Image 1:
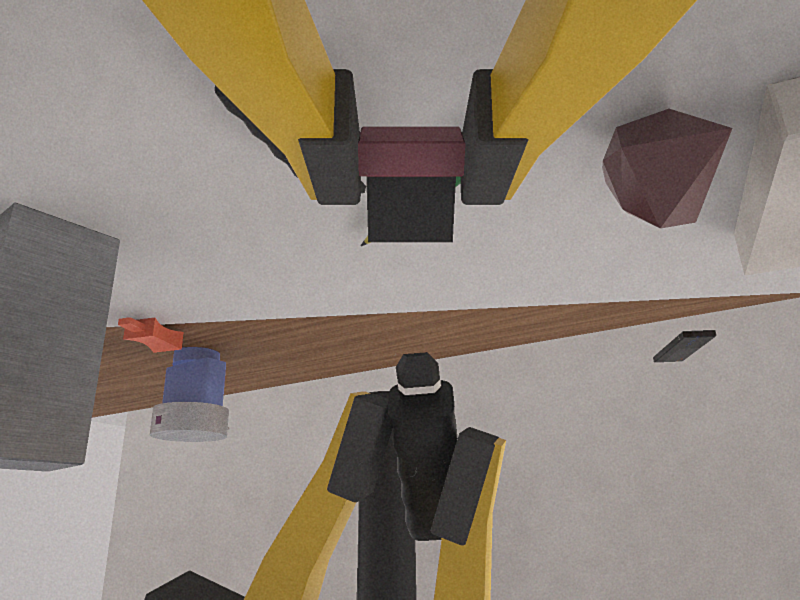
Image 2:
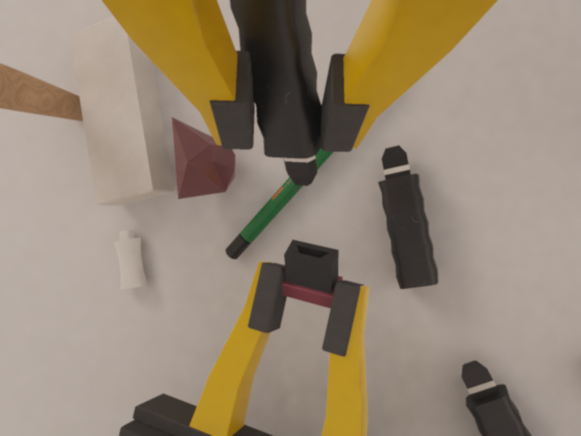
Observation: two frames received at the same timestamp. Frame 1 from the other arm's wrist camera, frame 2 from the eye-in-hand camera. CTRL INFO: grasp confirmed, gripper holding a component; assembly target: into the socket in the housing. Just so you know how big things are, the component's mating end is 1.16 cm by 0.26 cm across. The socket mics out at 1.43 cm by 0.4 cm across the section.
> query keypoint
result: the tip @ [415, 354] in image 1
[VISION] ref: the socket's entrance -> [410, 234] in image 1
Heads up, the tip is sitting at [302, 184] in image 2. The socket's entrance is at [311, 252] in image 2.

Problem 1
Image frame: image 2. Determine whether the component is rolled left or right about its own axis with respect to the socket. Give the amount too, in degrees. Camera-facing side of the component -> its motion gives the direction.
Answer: Right, 1°
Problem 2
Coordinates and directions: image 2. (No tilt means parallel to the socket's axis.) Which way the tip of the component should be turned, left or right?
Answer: It should be turned to the left.
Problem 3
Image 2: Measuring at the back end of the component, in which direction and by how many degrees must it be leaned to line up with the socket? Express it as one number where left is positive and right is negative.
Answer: -6°
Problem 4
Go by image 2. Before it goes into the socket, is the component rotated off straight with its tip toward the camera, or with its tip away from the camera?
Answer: It's rotated with its tip toward the camera.
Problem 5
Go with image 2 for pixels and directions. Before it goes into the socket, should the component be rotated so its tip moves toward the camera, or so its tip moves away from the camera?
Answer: It should be rotated so its tip moves away from the camera.
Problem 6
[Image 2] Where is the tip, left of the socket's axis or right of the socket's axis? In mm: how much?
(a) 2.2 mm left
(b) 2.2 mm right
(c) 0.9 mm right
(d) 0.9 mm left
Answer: a
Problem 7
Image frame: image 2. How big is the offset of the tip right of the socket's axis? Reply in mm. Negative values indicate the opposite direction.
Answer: -2.2
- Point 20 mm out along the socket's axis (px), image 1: [409, 306]
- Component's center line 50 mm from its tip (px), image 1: [432, 488]
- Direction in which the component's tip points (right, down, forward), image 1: [-0.11, -0.86, -0.50]
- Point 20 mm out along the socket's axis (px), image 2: [309, 212]
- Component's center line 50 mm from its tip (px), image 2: [274, 34]
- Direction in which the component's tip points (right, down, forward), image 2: [0.17, 0.78, 0.60]
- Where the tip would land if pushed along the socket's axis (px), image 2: [305, 254]
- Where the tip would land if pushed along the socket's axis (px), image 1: [417, 237]
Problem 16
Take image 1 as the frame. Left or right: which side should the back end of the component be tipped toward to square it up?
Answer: Left
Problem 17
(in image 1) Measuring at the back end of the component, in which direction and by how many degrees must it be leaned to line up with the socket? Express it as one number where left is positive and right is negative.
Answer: +7°
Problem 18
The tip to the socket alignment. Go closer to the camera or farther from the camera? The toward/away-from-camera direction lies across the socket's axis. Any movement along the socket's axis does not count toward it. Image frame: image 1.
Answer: Farther
